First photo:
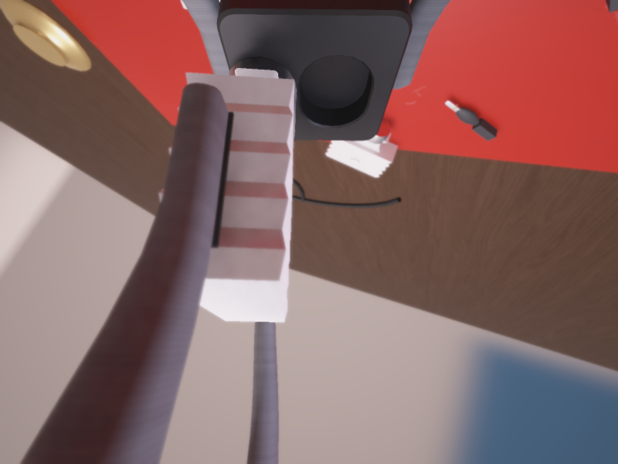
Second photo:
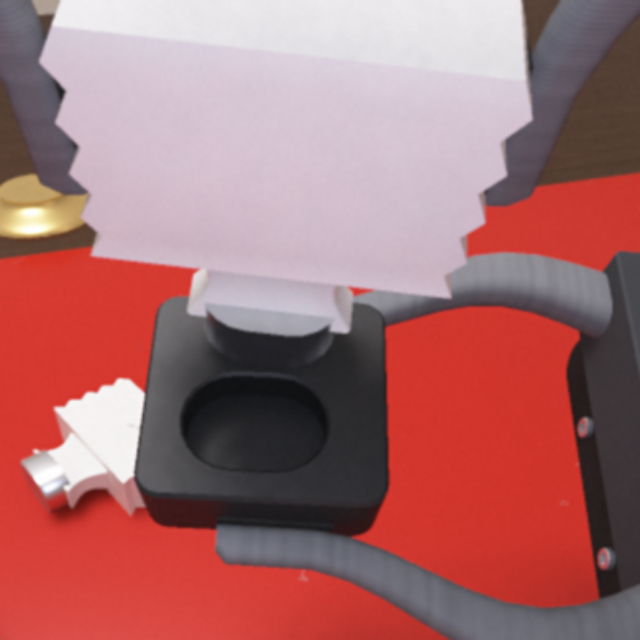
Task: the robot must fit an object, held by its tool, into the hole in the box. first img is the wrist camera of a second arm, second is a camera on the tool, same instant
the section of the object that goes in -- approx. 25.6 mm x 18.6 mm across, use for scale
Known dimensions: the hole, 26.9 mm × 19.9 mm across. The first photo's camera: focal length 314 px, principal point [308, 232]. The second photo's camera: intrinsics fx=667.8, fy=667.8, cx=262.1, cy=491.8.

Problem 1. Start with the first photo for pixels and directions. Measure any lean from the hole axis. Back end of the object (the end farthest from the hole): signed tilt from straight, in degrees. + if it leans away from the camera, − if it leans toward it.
-2°
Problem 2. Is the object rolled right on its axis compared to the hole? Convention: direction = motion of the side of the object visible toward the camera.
Yes
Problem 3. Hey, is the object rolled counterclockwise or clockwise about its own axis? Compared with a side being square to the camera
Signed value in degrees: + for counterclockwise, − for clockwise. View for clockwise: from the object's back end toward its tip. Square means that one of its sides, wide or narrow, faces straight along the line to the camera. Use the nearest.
8
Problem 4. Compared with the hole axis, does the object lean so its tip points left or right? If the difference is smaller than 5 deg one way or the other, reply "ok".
ok
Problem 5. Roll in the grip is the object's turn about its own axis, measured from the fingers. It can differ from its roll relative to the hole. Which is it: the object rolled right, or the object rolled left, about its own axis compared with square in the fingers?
Right
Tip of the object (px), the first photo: [263, 94]
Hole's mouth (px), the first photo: [334, 97]
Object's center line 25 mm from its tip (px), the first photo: [256, 170]
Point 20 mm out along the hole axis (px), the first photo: [335, 157]
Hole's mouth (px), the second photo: [255, 420]
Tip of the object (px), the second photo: [268, 327]
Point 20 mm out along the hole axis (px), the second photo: [253, 357]
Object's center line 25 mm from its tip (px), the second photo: [276, 230]
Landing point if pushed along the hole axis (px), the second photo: [268, 330]
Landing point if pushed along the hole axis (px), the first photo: [263, 92]
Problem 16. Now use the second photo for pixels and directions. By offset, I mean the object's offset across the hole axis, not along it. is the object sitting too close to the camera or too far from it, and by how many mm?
too far from the camera, 20.2 mm
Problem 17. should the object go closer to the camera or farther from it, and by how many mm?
closer to the camera, 20.2 mm
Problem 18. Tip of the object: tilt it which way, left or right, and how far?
3° to the right
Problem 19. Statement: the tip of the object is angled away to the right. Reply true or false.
false
